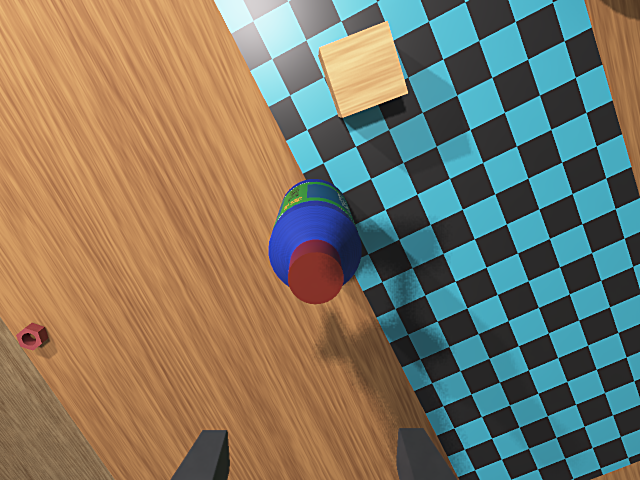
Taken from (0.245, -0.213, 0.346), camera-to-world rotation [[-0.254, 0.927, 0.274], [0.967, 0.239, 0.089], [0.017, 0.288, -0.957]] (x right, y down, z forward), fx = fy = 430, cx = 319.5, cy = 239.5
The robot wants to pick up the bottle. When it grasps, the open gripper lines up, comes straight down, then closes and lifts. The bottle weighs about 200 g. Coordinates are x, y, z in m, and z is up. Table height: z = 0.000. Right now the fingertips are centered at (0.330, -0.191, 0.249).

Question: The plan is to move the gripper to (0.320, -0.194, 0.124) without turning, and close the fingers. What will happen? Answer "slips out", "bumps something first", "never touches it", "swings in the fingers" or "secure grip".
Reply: secure grip

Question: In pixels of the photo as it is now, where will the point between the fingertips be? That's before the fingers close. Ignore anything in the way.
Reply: (311, 259)
